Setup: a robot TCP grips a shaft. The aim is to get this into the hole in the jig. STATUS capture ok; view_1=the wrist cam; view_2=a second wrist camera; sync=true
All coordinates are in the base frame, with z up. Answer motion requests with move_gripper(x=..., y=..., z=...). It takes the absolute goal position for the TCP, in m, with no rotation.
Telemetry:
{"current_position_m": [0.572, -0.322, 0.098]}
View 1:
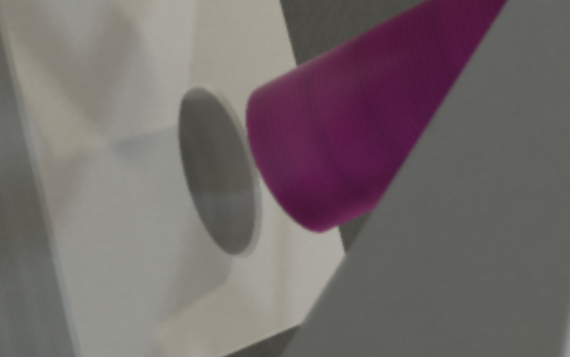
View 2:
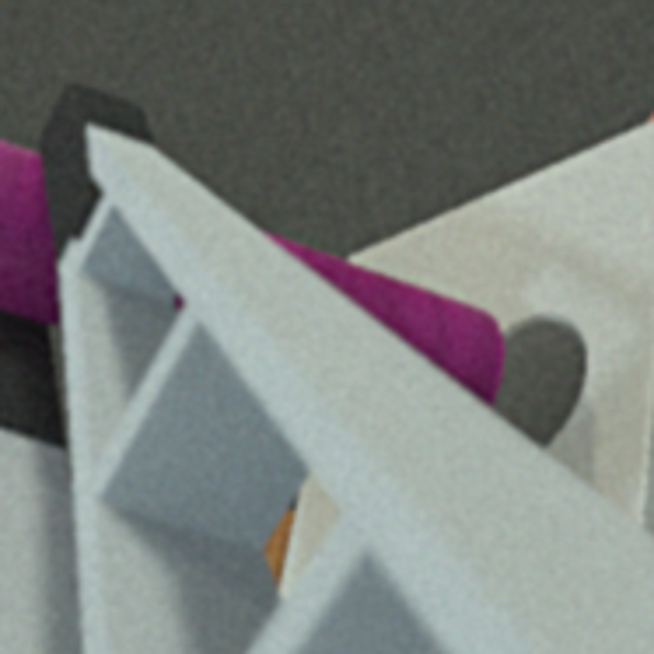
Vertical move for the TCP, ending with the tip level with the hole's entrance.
move_gripper(x=0.572, y=-0.322, z=0.089)
